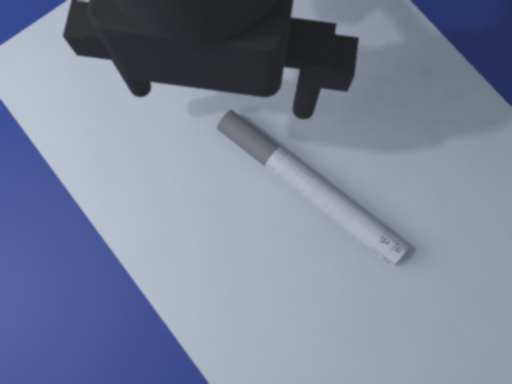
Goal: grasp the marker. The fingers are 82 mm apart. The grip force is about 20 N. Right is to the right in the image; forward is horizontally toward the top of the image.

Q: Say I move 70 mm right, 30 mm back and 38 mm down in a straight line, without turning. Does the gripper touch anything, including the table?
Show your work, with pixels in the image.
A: Path of the gripper's tip: (221, 99) to (335, 166)
Height above the table: 47 mm to 9 mm
After 70 mm, a finger hits the marker at (248, 140).
Answer: Yes.
